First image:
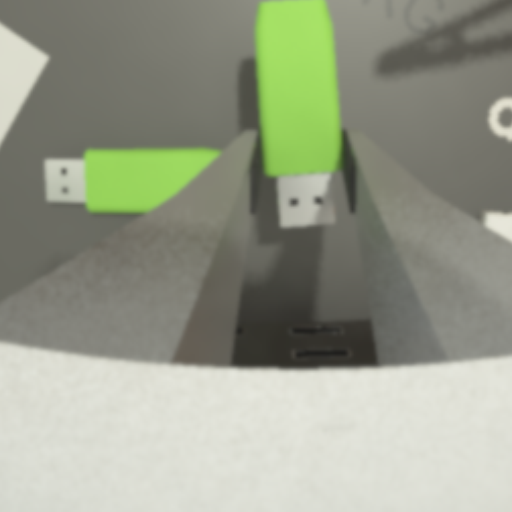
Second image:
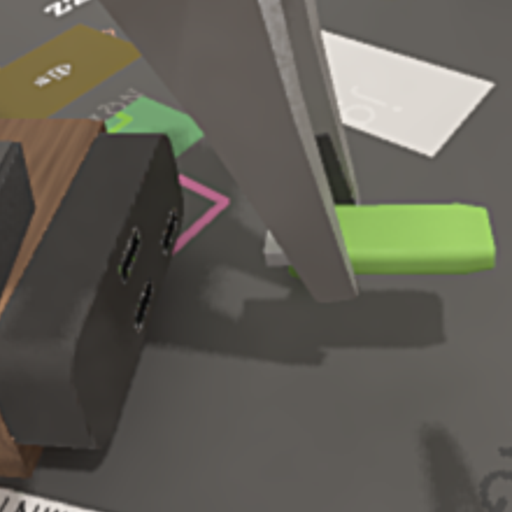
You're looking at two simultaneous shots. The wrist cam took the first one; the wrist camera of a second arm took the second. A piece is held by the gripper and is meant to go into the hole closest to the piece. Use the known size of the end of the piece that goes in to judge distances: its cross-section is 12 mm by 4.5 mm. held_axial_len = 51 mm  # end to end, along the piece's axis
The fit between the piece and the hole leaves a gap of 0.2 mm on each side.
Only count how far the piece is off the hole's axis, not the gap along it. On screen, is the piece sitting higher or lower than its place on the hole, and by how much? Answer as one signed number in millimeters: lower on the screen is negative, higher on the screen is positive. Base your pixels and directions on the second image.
+4.3 mm
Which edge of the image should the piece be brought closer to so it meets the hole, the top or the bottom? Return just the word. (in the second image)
bottom
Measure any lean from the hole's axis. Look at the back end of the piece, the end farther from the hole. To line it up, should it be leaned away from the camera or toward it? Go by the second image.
Toward it
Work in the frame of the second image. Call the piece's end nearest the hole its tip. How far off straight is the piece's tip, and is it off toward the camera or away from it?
3°, toward the camera
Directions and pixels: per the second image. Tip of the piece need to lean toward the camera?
No
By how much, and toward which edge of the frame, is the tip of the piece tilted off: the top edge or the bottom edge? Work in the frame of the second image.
2° toward the bottom edge
